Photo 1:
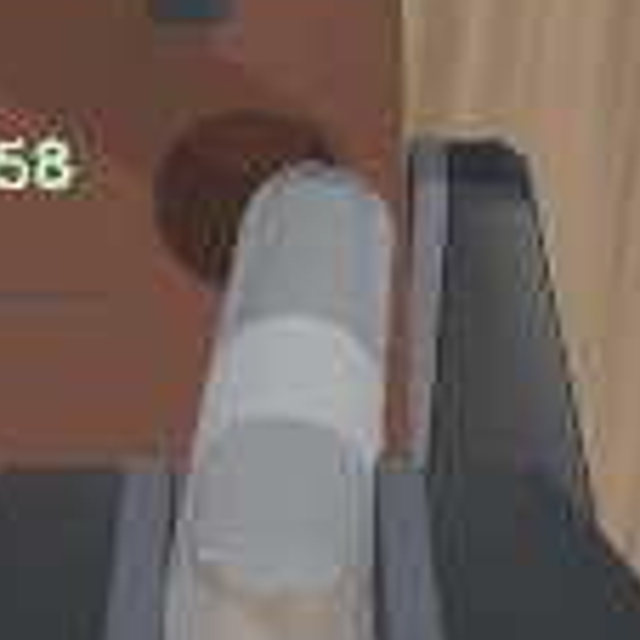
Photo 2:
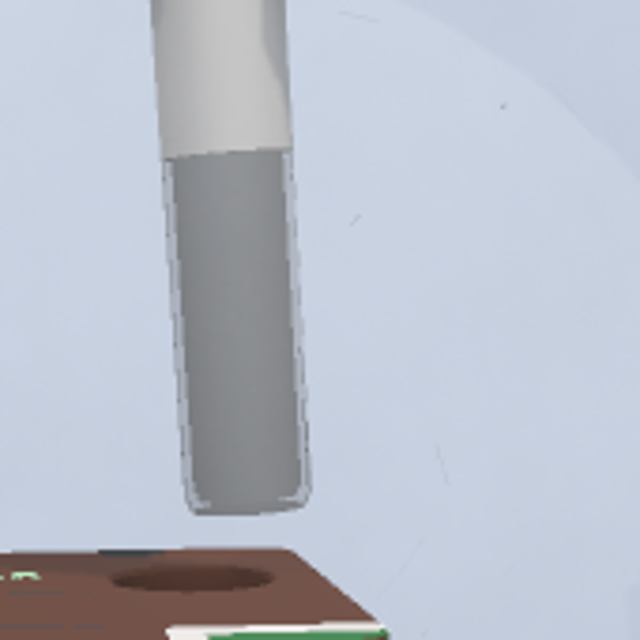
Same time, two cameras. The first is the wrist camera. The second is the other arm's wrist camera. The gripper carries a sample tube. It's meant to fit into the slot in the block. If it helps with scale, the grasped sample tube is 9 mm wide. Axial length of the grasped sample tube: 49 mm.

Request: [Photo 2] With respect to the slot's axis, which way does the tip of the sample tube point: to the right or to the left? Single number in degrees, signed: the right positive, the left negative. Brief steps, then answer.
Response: Tip at (248, 508)
30 mm back along its center line: (221, 70)
If it were straight, that would be at (249, 69)
The difference has a component of 27.9 px to the left
At about 14.75 px/mm, that's 27.9 / 14.75 = 1.9 mm
Its tail end leans asin(1.9 / 30) = 4° that way, so its tip points to the right
Answer: 4
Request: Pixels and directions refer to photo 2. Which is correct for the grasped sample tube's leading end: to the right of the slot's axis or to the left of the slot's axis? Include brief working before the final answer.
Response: Tip at (248, 508), slot at (190, 578)
Gap along the axis ≈ 4.9 mm
Pushed straight in, it lands at (248, 576)
Its miss has a component of 57.6 px to the right
Scale that way ≈ 14.03 px/mm
Offset = 57.6 / 14.03 = 4.1 mm
Answer: right
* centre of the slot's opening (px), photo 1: (248, 205)
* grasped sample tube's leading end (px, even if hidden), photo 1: (317, 230)
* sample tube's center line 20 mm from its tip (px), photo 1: (299, 364)
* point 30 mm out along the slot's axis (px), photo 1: (243, 407)
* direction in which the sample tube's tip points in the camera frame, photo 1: [0.07, -0.33, 0.94]
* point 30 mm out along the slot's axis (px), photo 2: (189, 143)
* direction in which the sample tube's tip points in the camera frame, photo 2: [0.08, 0.98, 0.19]
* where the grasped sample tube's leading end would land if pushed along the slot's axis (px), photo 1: (316, 202)
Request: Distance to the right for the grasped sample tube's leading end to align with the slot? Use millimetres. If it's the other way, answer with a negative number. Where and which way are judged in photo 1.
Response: -4.1
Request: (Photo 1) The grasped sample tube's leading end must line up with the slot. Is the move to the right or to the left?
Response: left
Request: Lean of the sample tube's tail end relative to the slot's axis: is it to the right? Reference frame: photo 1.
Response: no
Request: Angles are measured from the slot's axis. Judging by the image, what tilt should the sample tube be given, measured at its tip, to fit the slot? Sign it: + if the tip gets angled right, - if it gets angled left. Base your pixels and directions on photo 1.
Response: -4°
